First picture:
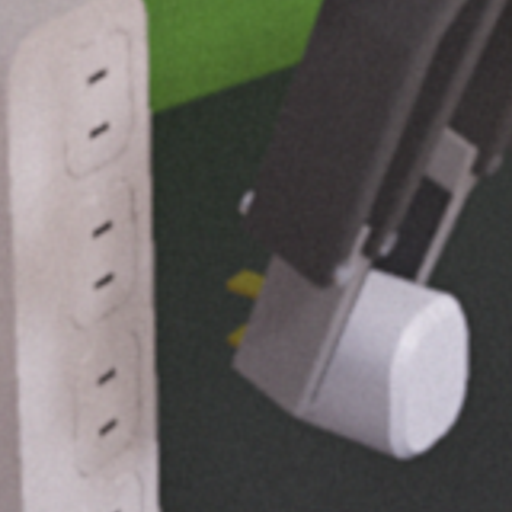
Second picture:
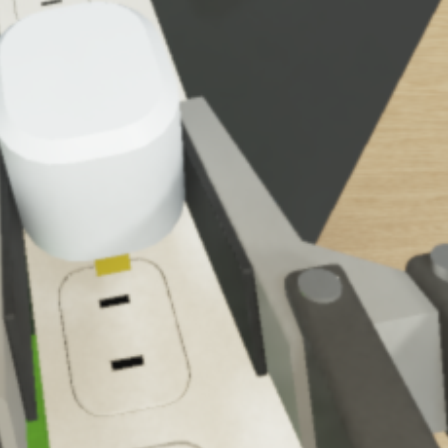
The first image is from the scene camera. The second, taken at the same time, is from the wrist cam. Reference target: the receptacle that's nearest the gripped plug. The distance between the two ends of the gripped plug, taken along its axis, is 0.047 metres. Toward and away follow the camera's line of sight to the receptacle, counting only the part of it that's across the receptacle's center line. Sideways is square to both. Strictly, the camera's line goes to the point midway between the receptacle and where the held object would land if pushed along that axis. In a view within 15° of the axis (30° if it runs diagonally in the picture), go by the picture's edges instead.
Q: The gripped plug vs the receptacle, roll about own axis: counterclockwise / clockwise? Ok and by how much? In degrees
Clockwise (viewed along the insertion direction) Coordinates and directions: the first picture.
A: 0 degrees

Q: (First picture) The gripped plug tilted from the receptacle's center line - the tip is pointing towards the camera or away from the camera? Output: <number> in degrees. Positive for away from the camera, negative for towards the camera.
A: 0

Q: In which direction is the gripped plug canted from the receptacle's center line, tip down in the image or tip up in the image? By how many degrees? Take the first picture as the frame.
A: 0 degrees
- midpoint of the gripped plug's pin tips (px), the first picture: (235,306)
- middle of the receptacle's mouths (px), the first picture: (102,255)
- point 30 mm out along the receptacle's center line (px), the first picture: (214,297)
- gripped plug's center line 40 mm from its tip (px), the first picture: (402,368)
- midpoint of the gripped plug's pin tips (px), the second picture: (106,237)
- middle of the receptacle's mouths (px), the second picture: (120,331)
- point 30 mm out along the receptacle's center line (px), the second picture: (107,254)
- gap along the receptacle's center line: 35.4 mm
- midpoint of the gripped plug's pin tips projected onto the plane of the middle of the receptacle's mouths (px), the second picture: (121,330)
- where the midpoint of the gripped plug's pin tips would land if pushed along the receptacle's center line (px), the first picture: (102,256)

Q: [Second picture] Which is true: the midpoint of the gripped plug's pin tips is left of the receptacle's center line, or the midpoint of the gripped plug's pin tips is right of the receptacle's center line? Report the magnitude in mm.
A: right, 0.3 mm

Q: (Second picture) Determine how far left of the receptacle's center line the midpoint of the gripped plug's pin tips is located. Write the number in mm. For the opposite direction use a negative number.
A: -0.3
